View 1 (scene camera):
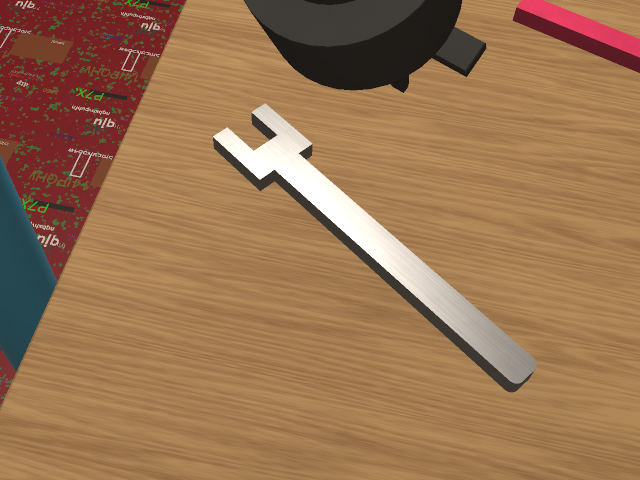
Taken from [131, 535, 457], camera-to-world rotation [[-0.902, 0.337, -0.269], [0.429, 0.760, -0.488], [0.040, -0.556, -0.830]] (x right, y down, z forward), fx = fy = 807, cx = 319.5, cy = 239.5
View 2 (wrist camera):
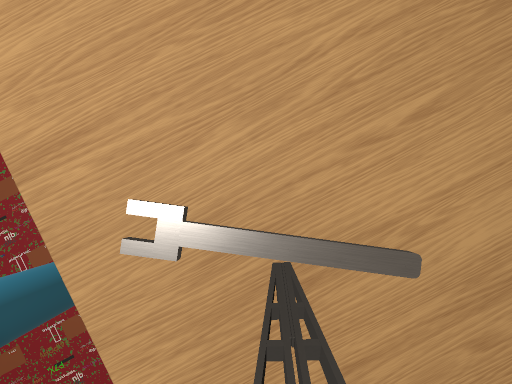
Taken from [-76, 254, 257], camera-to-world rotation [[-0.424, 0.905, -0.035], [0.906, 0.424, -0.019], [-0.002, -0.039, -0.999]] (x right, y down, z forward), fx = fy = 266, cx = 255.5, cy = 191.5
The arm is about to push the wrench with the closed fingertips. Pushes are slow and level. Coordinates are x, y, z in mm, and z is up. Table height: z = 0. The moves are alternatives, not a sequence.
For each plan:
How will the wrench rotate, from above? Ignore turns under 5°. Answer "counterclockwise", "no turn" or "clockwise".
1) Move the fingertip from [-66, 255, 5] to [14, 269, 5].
counterclockwise
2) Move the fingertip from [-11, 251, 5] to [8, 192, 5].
no turn
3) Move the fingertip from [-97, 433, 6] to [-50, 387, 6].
clockwise
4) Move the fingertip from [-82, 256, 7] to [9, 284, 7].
counterclockwise
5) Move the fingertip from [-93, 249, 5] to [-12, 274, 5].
counterclockwise
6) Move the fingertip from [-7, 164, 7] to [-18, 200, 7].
no turn
